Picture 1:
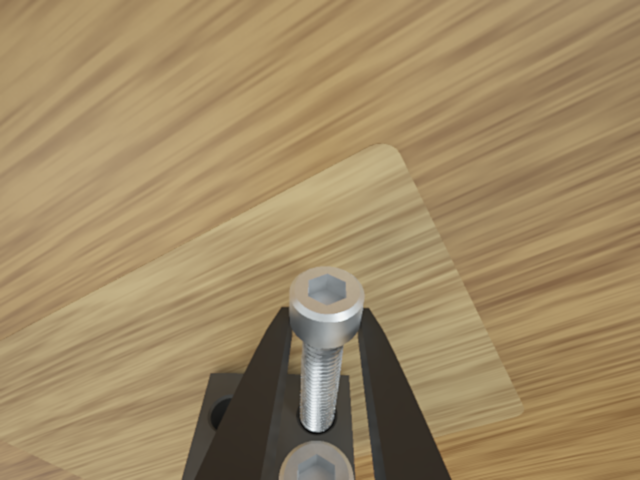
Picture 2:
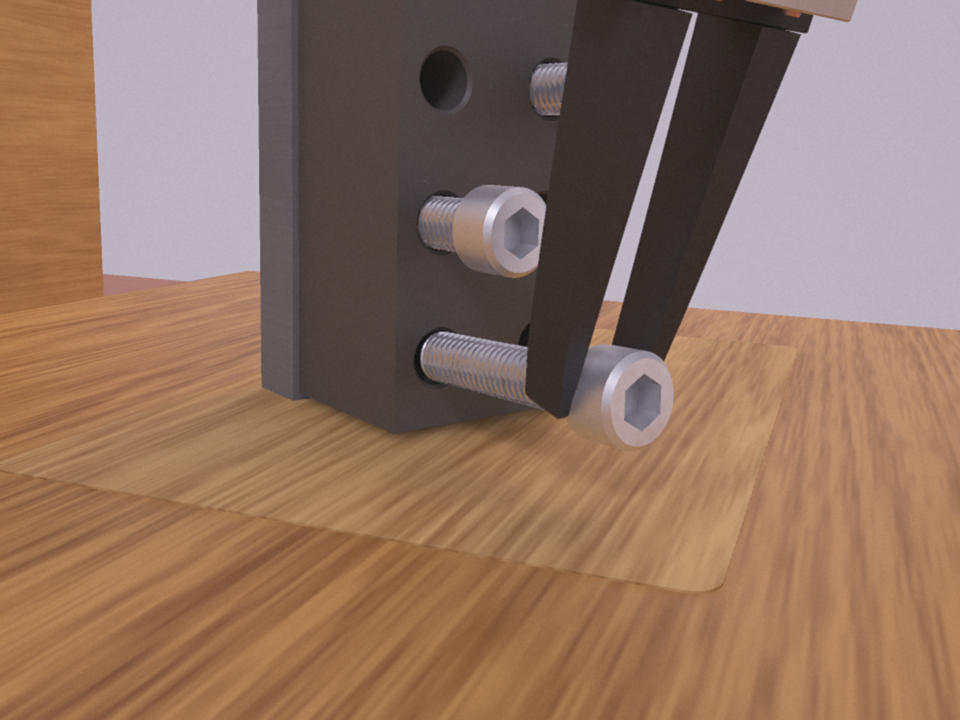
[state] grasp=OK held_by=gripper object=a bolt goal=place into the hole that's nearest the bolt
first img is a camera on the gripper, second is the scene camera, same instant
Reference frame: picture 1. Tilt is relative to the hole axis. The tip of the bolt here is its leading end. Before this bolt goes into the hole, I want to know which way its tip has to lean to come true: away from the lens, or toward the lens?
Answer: Toward the lens

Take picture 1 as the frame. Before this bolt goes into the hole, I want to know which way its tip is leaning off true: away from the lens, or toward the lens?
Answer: Away from the lens

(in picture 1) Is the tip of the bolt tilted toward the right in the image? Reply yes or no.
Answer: no

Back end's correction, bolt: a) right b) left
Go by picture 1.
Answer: b

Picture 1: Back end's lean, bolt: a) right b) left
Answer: a

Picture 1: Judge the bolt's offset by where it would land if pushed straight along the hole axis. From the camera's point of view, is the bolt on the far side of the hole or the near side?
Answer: The near side

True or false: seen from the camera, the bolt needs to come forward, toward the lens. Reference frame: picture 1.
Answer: False
